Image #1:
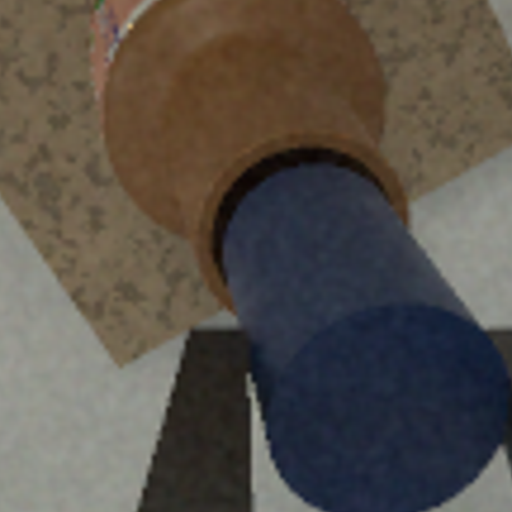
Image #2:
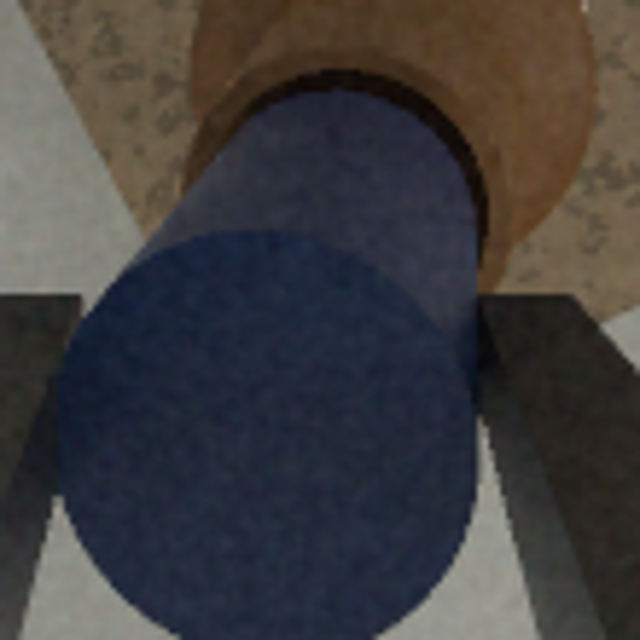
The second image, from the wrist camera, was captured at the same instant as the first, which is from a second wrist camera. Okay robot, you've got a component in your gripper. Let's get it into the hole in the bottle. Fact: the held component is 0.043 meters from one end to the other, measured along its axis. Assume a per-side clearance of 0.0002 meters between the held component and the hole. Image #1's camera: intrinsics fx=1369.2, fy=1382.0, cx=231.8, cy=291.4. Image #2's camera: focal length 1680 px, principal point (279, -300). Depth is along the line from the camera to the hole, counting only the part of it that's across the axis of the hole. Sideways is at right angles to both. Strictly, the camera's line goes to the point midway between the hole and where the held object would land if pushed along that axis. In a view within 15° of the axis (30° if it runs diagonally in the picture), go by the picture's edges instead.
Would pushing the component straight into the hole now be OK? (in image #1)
Yes. It's lined up and straight, so guide it straight in.
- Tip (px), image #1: (310, 248)
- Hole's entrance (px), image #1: (303, 235)
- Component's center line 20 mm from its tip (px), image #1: (342, 316)
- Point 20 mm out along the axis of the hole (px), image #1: (334, 299)
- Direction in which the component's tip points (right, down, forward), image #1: [-0.14, -0.43, 0.89]
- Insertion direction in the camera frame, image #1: [-0.14, -0.43, 0.89]
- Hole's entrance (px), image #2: (345, 210)
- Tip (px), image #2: (338, 226)
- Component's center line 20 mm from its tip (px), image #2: (309, 308)
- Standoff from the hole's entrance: 4.4 mm
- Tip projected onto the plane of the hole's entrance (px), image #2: (343, 210)
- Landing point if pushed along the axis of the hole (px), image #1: (304, 235)
